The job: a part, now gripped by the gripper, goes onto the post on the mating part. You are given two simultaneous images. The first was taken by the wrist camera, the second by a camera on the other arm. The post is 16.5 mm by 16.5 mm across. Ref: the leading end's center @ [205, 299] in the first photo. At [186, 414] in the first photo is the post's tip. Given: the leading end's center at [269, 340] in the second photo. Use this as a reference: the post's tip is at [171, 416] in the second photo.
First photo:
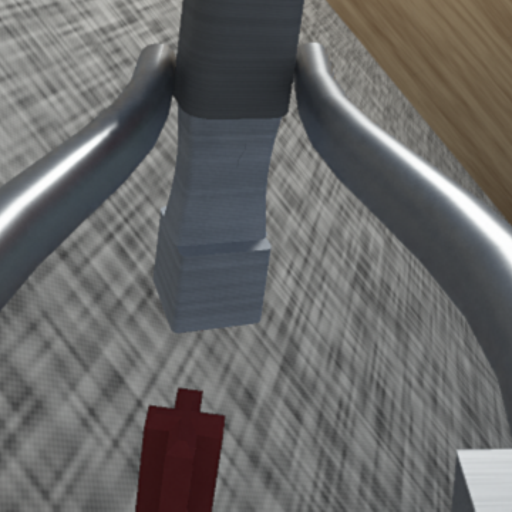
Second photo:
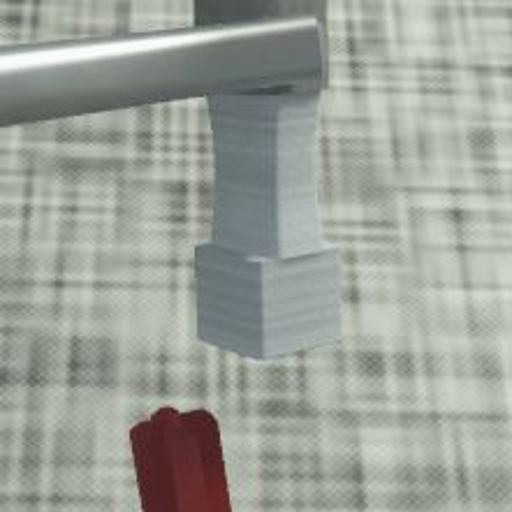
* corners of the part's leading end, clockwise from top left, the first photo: [151, 277], [233, 269], [262, 323], [172, 335]
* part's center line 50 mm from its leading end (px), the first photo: [231, 96]
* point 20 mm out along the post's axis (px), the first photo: [195, 338]
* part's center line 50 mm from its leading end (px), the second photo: [261, 81]
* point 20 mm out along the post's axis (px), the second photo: [155, 317]
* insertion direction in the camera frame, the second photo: [0.15, 0.96, 0.23]
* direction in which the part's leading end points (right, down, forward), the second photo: [0.04, 0.98, 0.20]
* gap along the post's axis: 11.0 mm
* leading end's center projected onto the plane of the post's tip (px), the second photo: [276, 393]
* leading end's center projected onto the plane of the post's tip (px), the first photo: [200, 337]
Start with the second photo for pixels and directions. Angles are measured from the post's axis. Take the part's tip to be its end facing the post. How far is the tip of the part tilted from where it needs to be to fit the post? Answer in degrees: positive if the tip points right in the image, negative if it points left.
-6°
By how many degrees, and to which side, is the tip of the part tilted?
6° to the left
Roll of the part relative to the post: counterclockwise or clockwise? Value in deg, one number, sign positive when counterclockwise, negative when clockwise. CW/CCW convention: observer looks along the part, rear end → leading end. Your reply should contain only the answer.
22
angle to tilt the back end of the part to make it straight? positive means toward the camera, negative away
+2°
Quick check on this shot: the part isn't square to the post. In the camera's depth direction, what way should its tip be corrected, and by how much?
Away from the camera, 2°
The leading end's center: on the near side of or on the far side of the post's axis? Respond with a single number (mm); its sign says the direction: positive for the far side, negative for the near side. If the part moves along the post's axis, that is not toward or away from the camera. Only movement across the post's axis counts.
4.0
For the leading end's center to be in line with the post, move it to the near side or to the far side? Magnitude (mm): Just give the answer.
near side, 4.0 mm
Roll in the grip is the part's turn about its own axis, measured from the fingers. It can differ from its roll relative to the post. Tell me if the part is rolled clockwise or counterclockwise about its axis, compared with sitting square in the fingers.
counterclockwise
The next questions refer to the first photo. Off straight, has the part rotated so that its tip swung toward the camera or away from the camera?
Toward the camera
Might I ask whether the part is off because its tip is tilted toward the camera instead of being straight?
Yes
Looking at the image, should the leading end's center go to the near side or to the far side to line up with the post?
near side
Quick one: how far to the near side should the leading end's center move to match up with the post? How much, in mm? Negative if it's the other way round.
21.1
